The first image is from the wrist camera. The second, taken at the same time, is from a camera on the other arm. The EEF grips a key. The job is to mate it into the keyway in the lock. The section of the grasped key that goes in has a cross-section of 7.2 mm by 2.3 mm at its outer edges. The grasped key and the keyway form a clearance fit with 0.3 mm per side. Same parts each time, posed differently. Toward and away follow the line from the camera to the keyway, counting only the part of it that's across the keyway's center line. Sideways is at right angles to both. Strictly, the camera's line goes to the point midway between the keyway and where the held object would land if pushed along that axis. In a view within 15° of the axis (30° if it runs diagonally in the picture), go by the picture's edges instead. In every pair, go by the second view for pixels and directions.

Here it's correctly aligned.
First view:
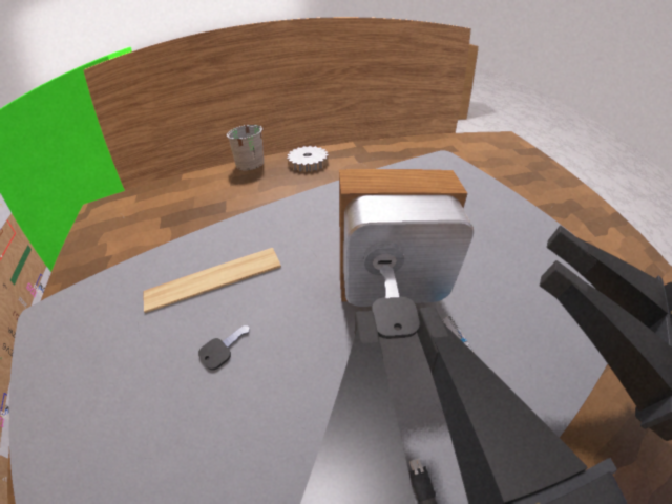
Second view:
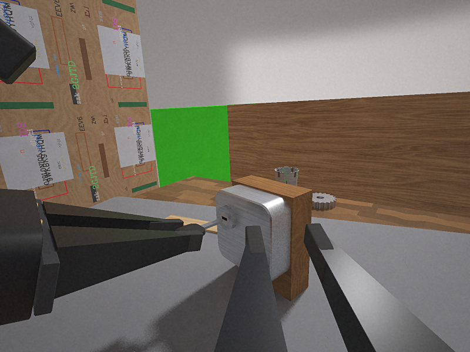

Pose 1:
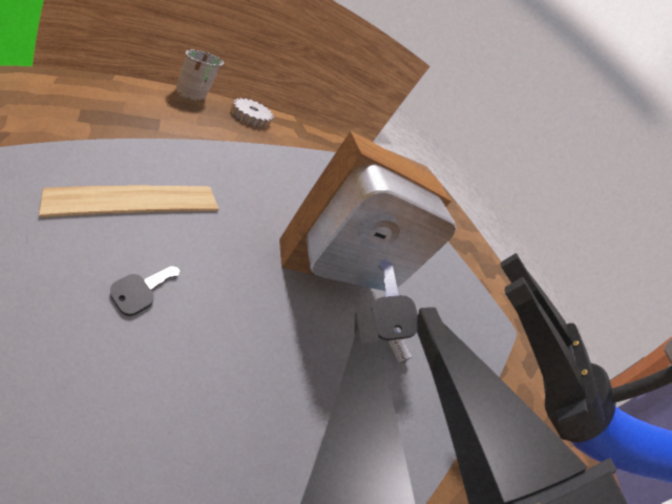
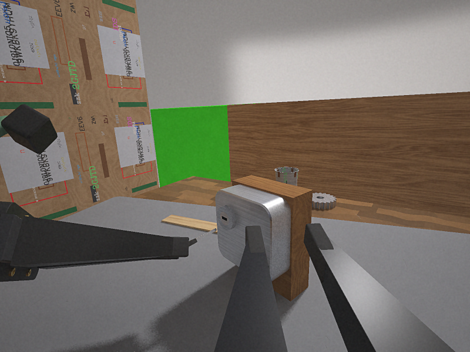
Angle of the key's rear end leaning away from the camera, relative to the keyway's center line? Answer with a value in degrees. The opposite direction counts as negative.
5
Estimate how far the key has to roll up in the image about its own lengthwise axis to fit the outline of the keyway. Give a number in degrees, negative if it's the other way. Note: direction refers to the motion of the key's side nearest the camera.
-32
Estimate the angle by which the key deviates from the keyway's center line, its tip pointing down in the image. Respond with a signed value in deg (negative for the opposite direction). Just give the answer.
-5
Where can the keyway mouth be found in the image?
(224, 218)
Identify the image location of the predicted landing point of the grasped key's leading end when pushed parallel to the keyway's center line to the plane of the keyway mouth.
(226, 225)
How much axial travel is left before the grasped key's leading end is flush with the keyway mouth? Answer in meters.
0.0123 m

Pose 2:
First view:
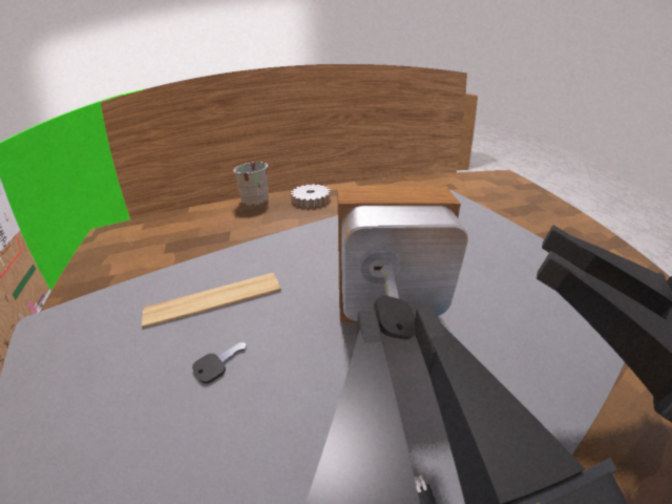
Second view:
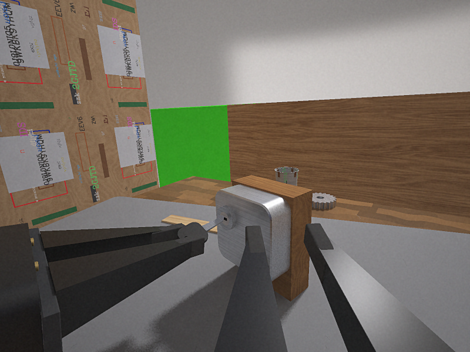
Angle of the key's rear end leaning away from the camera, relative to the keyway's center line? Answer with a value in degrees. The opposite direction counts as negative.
4
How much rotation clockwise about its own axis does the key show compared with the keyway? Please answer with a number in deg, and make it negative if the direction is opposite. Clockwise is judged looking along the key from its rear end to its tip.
27
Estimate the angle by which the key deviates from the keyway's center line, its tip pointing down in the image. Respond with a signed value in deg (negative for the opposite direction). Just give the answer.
-9
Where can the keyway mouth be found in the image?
(224, 218)
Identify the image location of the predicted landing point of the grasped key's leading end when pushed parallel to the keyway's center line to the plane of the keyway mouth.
(225, 215)
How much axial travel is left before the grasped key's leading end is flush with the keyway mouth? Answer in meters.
0.0030 m
